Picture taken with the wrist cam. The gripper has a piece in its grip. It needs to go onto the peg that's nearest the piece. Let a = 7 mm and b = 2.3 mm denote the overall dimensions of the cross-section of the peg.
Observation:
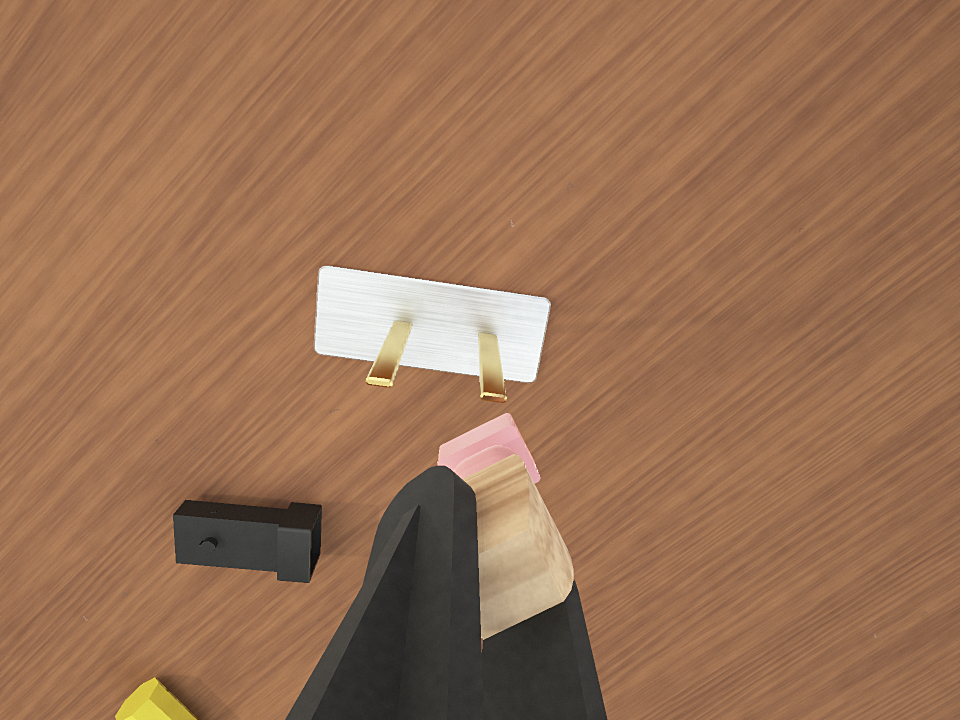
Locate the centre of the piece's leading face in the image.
[486, 454]
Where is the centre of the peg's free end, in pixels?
[493, 398]
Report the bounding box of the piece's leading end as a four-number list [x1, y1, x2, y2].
[437, 411, 535, 497]
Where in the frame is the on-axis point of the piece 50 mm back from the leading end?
[500, 552]
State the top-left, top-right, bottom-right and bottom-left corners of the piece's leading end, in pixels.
[437, 446], [509, 411], [535, 462], [464, 497]
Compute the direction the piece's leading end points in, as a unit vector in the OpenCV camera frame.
[-0.03, -0.14, 0.99]
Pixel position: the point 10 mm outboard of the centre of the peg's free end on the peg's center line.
[495, 414]
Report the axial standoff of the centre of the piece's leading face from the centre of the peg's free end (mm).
16.4 mm
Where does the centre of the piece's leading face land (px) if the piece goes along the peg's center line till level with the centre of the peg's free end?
[485, 424]
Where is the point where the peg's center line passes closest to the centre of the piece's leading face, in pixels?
[496, 425]
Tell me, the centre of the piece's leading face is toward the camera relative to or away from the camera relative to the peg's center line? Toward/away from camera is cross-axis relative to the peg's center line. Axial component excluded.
away
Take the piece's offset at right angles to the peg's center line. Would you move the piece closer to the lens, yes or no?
Yes
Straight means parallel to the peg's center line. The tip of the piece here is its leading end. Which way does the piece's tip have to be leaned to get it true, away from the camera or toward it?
Toward
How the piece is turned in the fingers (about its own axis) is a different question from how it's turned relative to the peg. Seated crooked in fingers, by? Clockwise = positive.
+17°
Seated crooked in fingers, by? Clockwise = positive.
+17°
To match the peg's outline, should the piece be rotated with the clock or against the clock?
with
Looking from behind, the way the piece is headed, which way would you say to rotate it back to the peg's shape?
Clockwise.
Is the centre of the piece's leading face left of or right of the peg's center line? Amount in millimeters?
left, 2.8 mm
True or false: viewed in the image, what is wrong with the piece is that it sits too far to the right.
False
